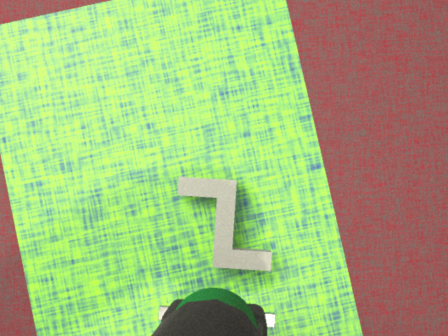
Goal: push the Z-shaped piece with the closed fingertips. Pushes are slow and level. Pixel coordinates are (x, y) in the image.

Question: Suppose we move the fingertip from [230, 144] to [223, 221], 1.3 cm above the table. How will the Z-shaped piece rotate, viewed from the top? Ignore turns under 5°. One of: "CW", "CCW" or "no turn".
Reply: no turn
